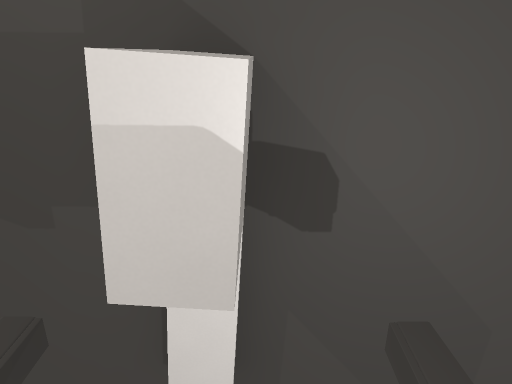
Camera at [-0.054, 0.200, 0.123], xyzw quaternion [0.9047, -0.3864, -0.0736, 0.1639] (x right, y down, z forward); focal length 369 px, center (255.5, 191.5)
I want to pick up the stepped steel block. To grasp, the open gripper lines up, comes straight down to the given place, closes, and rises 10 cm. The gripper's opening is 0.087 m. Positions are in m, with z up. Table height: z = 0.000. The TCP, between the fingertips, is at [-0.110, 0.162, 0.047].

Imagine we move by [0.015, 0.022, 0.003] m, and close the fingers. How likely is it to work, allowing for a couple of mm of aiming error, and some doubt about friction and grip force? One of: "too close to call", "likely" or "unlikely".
likely
